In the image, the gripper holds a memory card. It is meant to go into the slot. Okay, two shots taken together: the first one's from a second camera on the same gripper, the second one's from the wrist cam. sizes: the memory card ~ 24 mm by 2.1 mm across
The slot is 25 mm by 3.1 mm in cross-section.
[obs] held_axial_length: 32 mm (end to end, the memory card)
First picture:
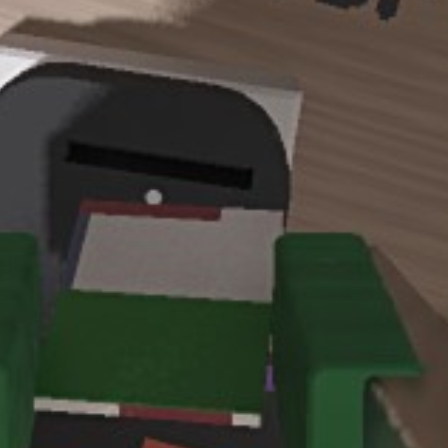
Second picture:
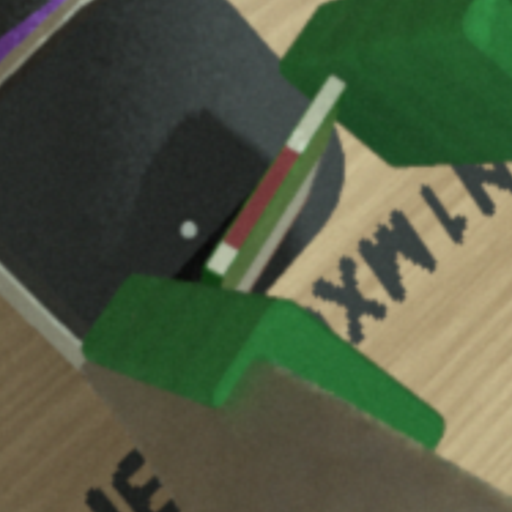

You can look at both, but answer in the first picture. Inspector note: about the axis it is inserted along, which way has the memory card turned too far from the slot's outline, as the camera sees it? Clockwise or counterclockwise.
counterclockwise

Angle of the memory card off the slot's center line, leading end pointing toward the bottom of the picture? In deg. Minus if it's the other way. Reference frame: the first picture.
-26

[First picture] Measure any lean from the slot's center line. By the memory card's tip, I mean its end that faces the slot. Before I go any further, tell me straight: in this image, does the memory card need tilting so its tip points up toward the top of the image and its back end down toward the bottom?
No

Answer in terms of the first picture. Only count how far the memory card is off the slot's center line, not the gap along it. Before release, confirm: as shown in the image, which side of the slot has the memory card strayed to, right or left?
Right

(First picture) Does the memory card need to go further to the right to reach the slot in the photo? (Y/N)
N

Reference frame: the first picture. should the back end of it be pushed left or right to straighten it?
right

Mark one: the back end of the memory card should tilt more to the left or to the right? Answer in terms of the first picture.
right

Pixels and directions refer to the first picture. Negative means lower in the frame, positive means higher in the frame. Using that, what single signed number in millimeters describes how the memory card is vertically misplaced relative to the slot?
-1.4 mm

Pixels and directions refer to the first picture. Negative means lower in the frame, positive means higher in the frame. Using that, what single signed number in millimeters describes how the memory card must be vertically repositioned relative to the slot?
+1.4 mm
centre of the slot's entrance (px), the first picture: (158, 165)
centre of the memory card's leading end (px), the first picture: (182, 211)
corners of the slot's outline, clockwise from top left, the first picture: (66, 139), (254, 168), (250, 190), (63, 161)
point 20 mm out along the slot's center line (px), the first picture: (152, 199)
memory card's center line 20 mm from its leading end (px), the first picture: (160, 329)
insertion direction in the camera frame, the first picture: [0.06, -0.14, 0.99]
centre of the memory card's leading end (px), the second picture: (249, 274)
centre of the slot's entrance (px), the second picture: (209, 253)
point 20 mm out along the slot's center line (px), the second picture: (275, 256)
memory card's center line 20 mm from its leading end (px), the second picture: (266, 214)
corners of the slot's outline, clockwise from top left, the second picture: (263, 177), (278, 193), (154, 332), (137, 315)
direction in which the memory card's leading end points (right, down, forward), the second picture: [-0.13, 0.38, 0.92]
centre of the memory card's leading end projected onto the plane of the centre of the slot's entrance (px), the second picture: (186, 269)
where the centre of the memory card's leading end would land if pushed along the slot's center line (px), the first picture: (185, 175)

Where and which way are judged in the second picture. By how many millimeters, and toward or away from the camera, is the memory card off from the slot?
3.1 mm toward the camera.

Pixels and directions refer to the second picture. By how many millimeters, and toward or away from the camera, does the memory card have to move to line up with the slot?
3.1 mm away from the camera.

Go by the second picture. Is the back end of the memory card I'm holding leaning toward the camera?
Yes.

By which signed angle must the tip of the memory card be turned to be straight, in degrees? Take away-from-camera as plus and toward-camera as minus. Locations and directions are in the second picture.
-20°
